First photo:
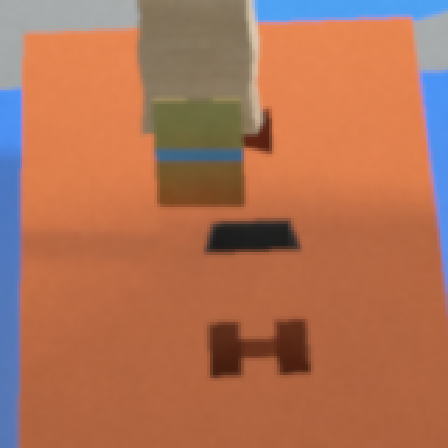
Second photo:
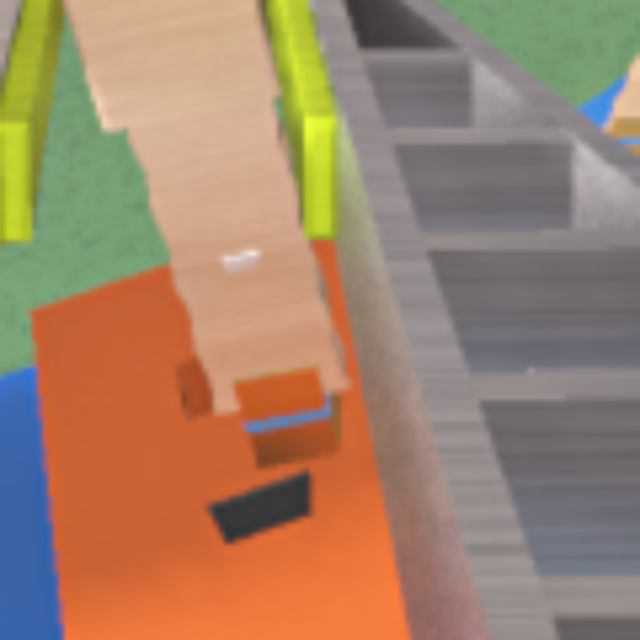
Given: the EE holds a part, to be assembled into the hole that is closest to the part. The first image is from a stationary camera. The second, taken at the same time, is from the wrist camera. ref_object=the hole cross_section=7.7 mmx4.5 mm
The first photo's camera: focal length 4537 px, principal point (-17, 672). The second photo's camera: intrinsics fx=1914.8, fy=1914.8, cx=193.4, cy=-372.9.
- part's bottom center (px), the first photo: (205, 200)
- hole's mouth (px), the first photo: (251, 236)
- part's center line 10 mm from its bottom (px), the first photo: (199, 84)
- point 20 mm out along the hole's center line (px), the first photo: (246, 28)
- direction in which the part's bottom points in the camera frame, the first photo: [0.06, 0.93, 0.37]
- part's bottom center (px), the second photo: (296, 437)
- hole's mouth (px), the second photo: (263, 508)
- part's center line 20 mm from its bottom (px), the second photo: (240, 244)
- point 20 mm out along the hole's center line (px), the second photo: (188, 272)
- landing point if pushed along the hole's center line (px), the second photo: (311, 484)
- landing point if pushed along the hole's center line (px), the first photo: (206, 242)
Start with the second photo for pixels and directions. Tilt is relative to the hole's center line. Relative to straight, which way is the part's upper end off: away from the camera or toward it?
Its upper end is off toward the camera.
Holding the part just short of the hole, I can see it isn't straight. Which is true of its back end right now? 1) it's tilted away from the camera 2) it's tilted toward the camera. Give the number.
2
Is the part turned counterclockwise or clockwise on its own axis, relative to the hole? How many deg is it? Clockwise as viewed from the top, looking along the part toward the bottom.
9.2° clockwise
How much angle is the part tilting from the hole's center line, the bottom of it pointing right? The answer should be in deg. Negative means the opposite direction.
-0.6
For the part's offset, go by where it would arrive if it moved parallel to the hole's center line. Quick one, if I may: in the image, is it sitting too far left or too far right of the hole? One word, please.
right
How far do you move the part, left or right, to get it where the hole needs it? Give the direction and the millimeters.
3.9 mm left
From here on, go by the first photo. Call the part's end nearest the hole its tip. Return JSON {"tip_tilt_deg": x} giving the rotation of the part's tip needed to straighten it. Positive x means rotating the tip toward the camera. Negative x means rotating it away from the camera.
{"tip_tilt_deg": -15.4}
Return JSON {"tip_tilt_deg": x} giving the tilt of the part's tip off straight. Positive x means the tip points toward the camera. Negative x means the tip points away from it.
{"tip_tilt_deg": 15.4}
